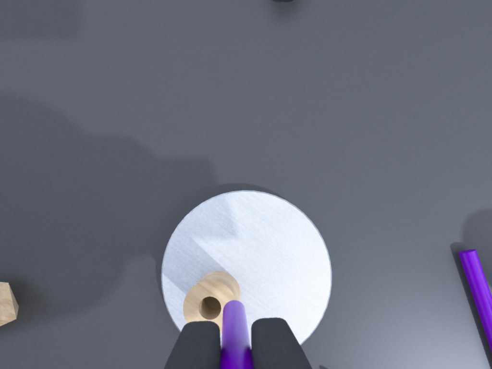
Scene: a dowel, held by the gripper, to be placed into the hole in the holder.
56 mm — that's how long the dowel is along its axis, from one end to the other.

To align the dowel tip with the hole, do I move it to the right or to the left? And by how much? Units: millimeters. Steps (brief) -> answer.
Tip at (234, 311), hole at (209, 308)
Gap along the axis ≈ 15.2 mm
Pushed straight in, it lands at (237, 300)
Its miss has a component of 27.2 px to the right
Scale that way ≈ 3.26 px/mm
Offset = 27.2 / 3.26 = 8.3 mm
Final answer: 8.3 mm left
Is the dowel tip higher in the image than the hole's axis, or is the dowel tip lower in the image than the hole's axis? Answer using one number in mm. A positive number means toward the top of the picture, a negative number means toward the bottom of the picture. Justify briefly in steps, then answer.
Tip at (234, 311), hole at (209, 308)
Gap along the axis ≈ 15.2 mm
Pushed straight in, it lands at (237, 300)
Its miss has a component of 7.8 px toward the top of the picture
Scale that way ≈ 3.36 px/mm
Offset = 7.8 / 3.36 = 2.3 mm
Final answer: 2.3
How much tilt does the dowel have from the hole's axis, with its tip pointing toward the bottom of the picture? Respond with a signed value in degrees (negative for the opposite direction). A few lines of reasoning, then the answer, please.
Tip at (234, 311)
30 mm back along its center line: (236, 358)
If it were straight, that would be at (224, 346)
The difference has a component of 12.5 px toward the bottom of the picture
At about 5.53 px/mm, that's 12.5 / 5.53 = 2.3 mm
Its back end leans asin(2.3 / 30) = 4° that way, so its tip points toward the top of the picture
Final answer: -4
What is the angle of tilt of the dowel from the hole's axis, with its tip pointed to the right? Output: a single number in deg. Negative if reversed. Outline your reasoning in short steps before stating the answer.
Tip at (234, 311)
30 mm back along its center line: (236, 358)
If it were straight, that would be at (224, 346)
The difference has a component of 11.7 px to the right
At about 5.3 px/mm, that's 11.7 / 5.3 = 2.2 mm
Its back end leans asin(2.2 / 30) = 4° that way, so its tip points to the left
Final answer: -4
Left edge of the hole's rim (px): (198, 308)
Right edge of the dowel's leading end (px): (245, 311)
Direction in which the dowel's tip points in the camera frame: [-0.04, 0.03, 1.00]
